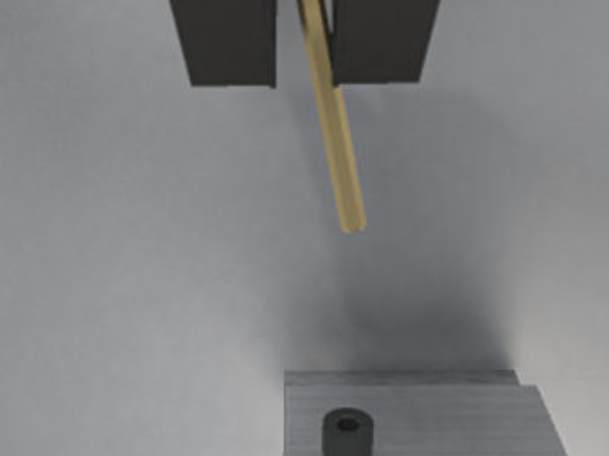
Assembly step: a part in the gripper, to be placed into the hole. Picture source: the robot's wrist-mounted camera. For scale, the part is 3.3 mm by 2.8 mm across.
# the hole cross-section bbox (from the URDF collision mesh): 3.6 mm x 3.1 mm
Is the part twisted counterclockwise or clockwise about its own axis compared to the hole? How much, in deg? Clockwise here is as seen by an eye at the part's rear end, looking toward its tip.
Hard to tell from this view: somewhere between 18 degrees clockwise and 12 degrees counterclockwise. A closer look or another angle would help.
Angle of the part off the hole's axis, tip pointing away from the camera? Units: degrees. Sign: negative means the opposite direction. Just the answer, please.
-9
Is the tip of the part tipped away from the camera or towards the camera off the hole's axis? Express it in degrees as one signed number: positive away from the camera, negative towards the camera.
-9
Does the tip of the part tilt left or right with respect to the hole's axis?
right
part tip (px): (354, 229)
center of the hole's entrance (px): (348, 423)
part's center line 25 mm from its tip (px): (315, 27)
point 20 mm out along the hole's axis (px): (351, 303)
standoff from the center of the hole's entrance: 31.0 mm
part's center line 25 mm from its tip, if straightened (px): (361, 26)
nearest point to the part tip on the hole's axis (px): (354, 229)
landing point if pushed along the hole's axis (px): (348, 423)
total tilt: 15 degrees
